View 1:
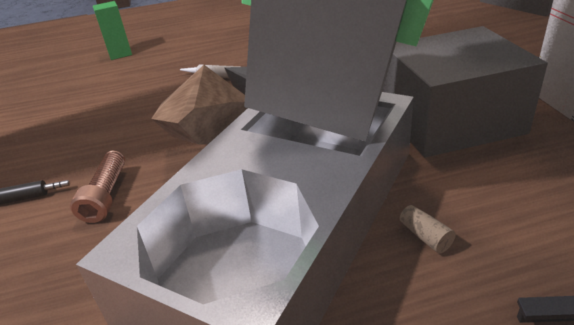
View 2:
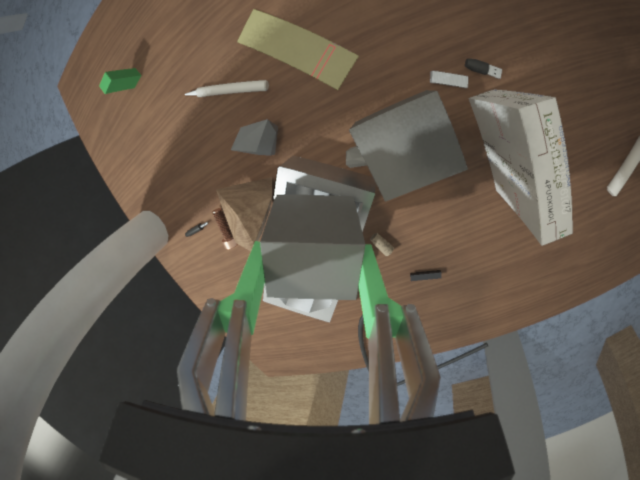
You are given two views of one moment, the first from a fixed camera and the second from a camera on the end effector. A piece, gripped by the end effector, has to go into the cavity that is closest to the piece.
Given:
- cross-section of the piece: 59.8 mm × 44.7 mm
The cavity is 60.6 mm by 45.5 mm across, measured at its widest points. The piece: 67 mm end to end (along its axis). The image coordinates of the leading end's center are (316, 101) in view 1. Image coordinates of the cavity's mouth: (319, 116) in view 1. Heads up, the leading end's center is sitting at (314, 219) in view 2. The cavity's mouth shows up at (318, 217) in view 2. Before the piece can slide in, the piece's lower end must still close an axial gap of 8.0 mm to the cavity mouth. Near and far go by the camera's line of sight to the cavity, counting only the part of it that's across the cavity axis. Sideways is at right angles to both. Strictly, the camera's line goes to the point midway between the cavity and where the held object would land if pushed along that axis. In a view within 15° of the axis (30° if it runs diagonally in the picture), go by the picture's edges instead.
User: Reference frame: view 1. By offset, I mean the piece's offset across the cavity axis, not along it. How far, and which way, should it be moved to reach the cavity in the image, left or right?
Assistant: 1.2 mm right
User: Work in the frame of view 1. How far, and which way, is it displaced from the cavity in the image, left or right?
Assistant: 1.2 mm left
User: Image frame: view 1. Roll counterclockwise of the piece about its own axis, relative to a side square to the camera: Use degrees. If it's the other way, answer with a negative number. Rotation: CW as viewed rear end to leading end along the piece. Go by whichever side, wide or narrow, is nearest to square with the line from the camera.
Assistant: -10
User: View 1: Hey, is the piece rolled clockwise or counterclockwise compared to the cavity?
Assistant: Counterclockwise
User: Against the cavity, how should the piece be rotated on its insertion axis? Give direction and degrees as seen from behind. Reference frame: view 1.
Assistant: Clockwise 10°
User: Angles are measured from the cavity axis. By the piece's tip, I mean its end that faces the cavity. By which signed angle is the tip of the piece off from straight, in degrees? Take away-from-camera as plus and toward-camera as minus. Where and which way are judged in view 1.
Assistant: +4°
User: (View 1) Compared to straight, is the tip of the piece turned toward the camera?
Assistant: No
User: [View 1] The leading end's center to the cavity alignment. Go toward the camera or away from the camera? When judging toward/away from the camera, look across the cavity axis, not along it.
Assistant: Toward
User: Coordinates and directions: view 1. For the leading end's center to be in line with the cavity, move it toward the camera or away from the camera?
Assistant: Toward
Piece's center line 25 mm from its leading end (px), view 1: (324, 56)
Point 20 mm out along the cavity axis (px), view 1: (317, 81)
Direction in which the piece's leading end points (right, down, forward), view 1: [-0.11, 0.75, 0.65]
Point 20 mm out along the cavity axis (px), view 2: (312, 229)
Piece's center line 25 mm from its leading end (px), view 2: (313, 236)
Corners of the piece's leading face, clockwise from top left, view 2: (277, 194), (352, 196), (347, 243), (279, 241)
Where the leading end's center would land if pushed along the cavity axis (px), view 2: (316, 215)
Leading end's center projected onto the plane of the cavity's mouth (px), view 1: (316, 114)
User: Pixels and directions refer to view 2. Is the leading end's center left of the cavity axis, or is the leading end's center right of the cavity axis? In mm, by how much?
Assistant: 2.2 mm left
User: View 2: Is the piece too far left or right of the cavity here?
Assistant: left
